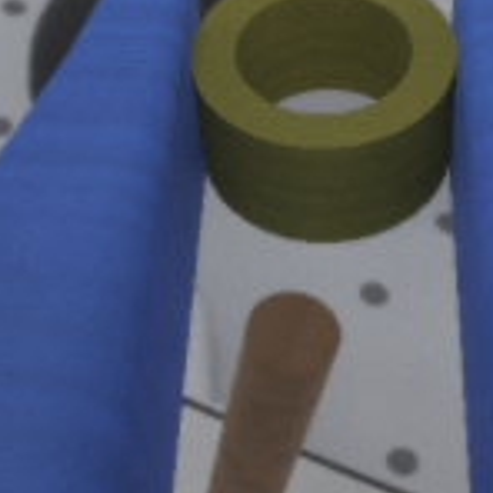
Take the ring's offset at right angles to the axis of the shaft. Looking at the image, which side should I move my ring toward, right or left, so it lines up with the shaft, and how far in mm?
Right, 1.6 mm
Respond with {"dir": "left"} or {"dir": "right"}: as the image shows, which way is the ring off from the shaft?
{"dir": "left"}
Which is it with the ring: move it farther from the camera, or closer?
Move it farther from the camera, 3.4 mm.
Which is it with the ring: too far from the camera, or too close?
Too close to the camera, 3.4 mm.
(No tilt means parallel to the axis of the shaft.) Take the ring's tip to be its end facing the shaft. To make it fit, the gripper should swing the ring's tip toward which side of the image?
Left
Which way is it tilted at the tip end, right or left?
right
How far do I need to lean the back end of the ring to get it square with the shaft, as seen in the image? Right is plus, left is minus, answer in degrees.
12°
